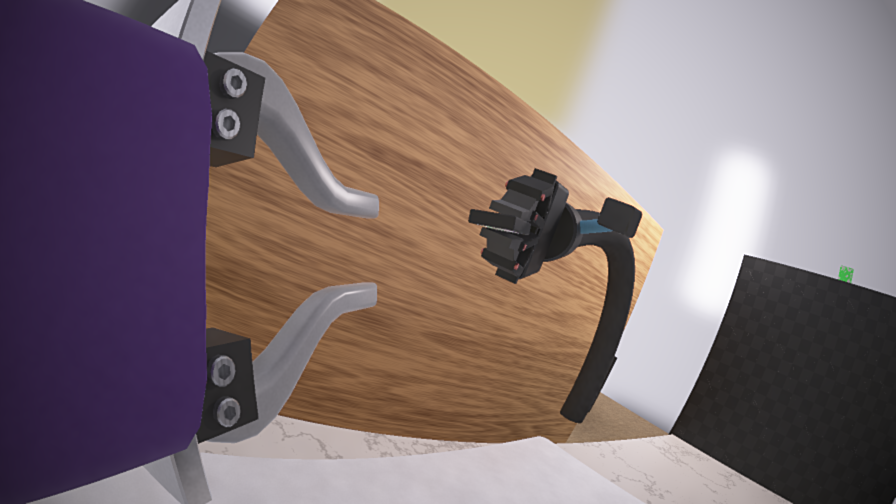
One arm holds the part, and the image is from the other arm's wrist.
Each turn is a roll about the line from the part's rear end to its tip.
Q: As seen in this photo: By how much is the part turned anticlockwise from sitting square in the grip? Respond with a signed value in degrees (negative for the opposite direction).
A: 12
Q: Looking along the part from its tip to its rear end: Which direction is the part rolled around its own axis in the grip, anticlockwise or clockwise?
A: Anticlockwise
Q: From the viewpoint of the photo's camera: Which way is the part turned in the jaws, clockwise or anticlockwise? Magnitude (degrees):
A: 12° anticlockwise
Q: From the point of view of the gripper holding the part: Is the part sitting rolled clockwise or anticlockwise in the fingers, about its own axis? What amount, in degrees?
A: 12° clockwise
